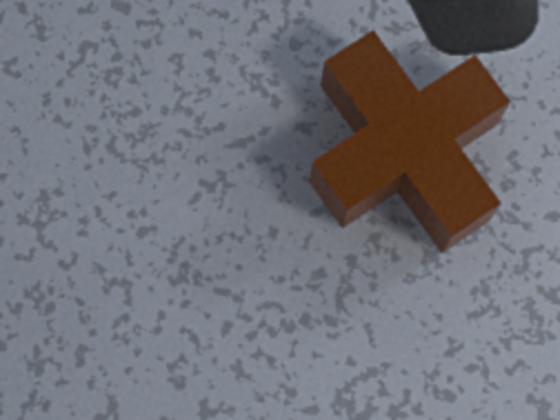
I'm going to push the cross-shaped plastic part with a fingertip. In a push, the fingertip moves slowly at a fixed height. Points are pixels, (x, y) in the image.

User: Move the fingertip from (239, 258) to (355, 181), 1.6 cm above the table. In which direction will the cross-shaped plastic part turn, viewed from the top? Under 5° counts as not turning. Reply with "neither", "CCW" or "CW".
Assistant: neither
